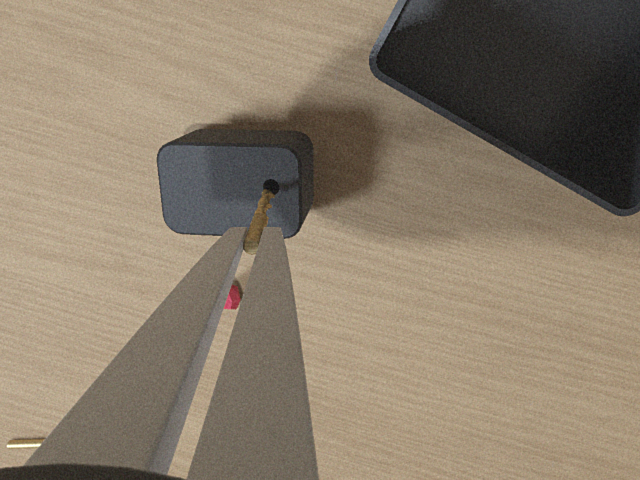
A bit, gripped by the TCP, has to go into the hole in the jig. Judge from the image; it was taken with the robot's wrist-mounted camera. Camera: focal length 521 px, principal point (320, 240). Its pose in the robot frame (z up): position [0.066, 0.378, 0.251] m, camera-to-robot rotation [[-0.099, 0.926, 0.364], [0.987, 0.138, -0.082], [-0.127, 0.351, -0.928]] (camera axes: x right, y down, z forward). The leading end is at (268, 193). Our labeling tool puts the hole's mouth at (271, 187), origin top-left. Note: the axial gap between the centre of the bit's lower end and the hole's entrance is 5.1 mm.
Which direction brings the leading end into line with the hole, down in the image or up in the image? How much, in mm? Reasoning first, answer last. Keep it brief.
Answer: Leading end at (268, 193), hole at (271, 187)
Gap along the axis ≈ 5.1 mm
Pushed straight in, it lands at (271, 190)
Its miss has a component of 3.3 px down in the image
Scale that way ≈ 2.25 px/mm
Offset = 3.3 / 2.25 = 1.5 mm
Final answer: Up, 1.5 mm
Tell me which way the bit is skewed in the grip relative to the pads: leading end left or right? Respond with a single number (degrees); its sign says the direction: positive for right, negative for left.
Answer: 0
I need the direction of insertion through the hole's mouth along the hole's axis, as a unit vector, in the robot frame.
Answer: [0.00, 0.00, -1.00]
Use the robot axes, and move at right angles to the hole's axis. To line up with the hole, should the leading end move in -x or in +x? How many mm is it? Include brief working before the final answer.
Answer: Move right ≈ 0.0 mm, along [-0.10, 0.99, 0.00]
Move down in the image ≈ -1.5 mm, along [0.99, 0.10, 0.00]
x: 0.0 × -0.1 + -1.5 × 0.99 = -1.5 mm
Final answer: -x, 1.5 mm
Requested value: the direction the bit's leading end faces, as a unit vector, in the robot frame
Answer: [0.00, -0.13, -0.99]
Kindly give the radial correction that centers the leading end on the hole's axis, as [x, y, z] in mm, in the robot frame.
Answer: [-1.4, -0.2, 0.0]
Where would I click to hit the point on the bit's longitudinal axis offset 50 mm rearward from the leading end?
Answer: (255, 236)
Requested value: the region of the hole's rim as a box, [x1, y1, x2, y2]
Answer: [262, 179, 279, 195]
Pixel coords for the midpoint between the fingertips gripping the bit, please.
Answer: (256, 231)
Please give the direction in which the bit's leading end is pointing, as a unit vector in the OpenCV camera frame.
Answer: [0.00, -0.37, 0.93]
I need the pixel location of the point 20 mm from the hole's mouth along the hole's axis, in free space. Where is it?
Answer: (260, 200)
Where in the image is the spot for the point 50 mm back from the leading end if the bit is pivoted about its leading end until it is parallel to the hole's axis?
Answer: (236, 233)
